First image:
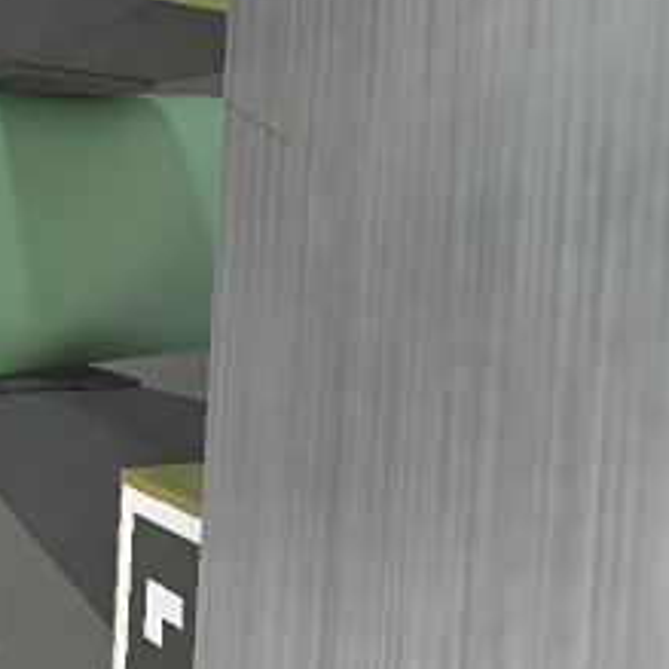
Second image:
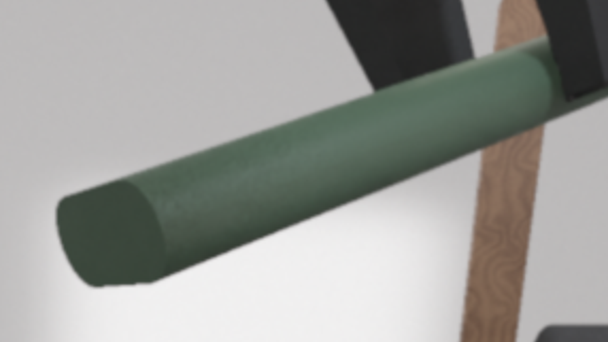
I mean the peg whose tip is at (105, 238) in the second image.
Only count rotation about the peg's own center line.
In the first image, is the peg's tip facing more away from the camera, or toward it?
Away
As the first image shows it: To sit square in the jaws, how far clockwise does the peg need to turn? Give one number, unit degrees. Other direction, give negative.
8
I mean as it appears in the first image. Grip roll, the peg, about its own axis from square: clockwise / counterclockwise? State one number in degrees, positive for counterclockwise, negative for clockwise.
8
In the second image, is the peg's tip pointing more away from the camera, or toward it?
Toward
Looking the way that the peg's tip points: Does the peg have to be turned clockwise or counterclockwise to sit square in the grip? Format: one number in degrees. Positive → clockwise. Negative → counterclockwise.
8
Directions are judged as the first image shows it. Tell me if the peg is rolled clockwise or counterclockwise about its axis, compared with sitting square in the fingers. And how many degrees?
Counterclockwise, 8°
